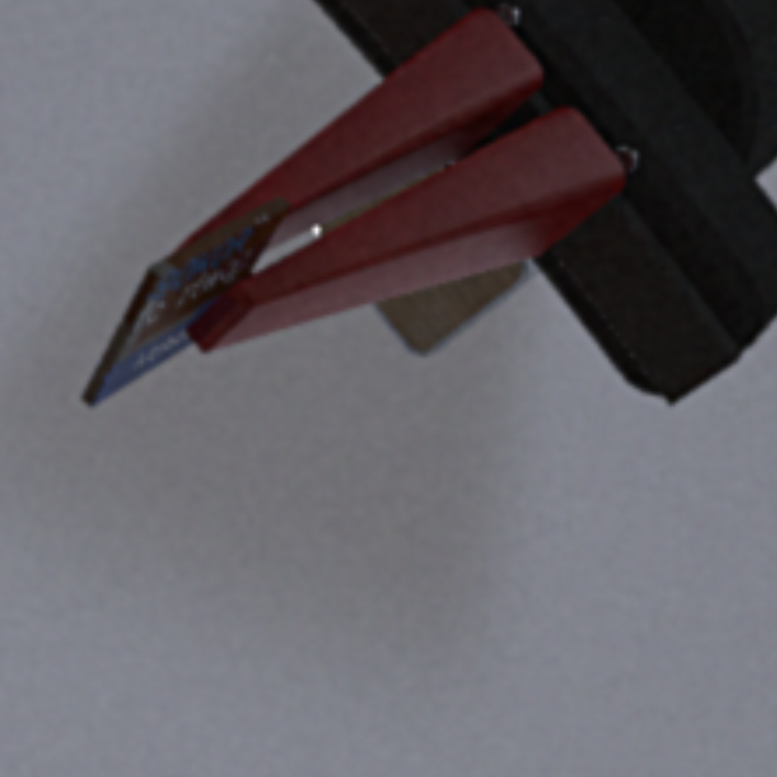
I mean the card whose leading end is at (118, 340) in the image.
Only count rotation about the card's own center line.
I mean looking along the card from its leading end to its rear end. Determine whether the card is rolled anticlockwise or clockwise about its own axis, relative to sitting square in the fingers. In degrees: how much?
anticlockwise, 13°

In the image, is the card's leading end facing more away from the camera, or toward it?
toward
